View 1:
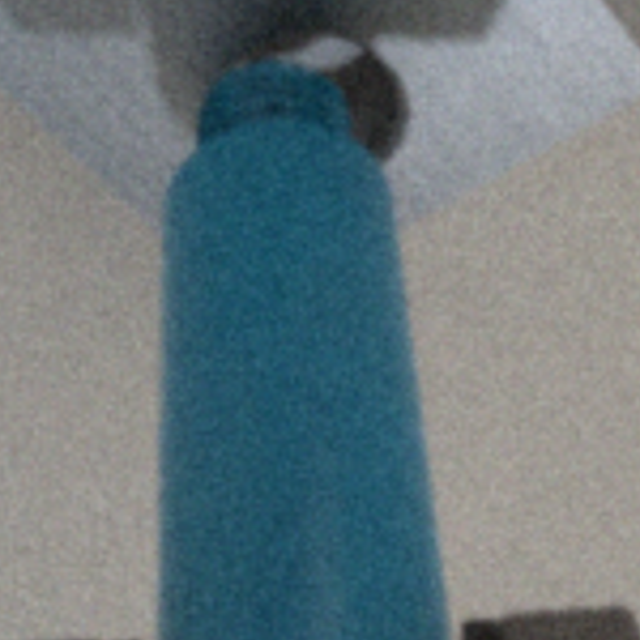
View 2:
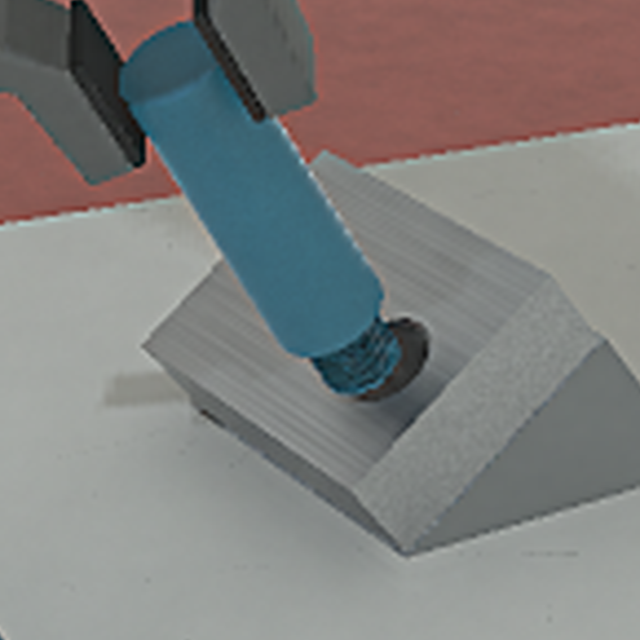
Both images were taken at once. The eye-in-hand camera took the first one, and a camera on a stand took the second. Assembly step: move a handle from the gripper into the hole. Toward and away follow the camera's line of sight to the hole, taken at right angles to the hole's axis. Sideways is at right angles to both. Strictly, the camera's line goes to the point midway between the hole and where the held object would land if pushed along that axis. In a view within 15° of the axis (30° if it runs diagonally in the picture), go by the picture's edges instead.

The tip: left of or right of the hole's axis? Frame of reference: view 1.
Left
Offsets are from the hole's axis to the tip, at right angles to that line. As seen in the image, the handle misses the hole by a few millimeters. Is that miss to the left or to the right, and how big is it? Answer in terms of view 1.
To the left, 4.2 mm
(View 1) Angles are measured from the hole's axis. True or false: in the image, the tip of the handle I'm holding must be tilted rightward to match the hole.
True
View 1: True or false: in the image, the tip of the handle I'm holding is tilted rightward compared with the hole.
False
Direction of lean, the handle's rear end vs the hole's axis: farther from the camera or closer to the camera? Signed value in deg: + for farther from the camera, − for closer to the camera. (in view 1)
-1
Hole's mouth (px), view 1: (314, 112)
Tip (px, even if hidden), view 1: (272, 121)
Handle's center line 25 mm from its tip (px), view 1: (282, 280)
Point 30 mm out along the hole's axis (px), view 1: (296, 310)
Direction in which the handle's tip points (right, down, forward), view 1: [-0.03, -0.60, 0.80]
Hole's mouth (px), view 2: (385, 360)
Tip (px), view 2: (362, 365)
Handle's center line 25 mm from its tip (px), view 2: (307, 277)
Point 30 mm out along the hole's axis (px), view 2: (303, 261)
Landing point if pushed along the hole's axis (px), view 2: (366, 369)
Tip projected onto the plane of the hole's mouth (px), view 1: (273, 113)
